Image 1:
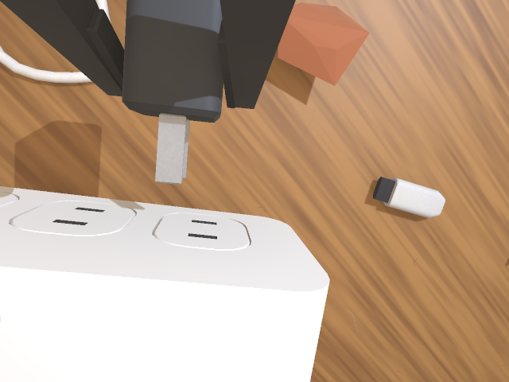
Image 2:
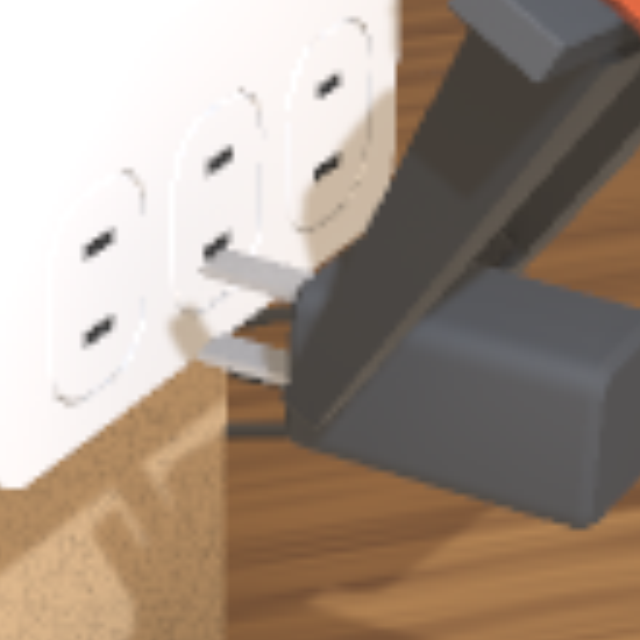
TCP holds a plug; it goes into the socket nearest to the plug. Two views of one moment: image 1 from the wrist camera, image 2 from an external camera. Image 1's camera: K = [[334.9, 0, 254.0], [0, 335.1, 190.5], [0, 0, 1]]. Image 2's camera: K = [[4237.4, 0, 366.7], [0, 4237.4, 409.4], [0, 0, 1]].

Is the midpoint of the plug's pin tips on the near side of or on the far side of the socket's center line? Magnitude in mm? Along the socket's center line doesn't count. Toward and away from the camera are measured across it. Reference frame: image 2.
10.4 mm to the far side
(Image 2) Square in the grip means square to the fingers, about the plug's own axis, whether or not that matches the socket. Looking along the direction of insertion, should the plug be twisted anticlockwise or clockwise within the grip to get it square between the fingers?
clockwise
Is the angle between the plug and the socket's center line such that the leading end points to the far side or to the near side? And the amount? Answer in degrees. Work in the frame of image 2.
3° to the near side
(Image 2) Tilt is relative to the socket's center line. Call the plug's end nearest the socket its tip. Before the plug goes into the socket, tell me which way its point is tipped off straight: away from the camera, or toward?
Toward
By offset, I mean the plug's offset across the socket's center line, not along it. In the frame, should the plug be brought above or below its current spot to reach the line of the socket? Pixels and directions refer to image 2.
Below
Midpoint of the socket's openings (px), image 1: (203, 228)
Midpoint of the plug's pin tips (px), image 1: (171, 180)
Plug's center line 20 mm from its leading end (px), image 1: (176, 104)
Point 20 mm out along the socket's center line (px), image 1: (213, 154)
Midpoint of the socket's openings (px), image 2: (98, 288)
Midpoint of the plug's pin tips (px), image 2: (209, 304)
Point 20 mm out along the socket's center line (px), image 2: (228, 324)
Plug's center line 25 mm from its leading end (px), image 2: (377, 352)
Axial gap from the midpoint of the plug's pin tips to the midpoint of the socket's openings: 11.2 mm
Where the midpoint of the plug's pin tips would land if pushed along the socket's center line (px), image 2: (137, 284)
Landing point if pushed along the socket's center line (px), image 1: (167, 221)
